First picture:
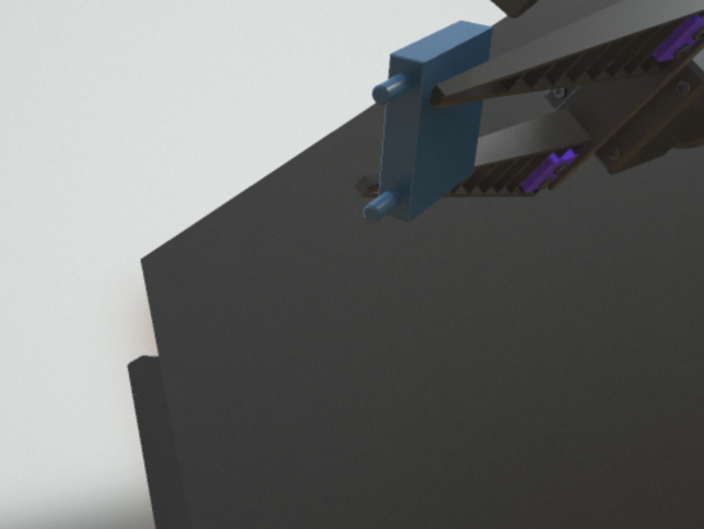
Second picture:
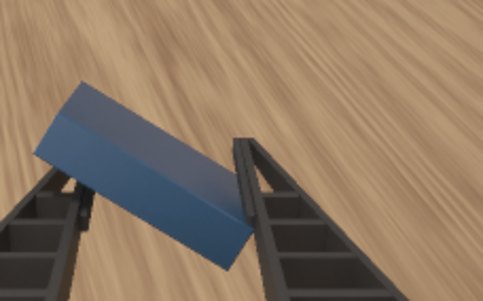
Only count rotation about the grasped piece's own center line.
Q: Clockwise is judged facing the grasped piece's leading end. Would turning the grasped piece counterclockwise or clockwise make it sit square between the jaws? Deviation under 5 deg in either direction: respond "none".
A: clockwise
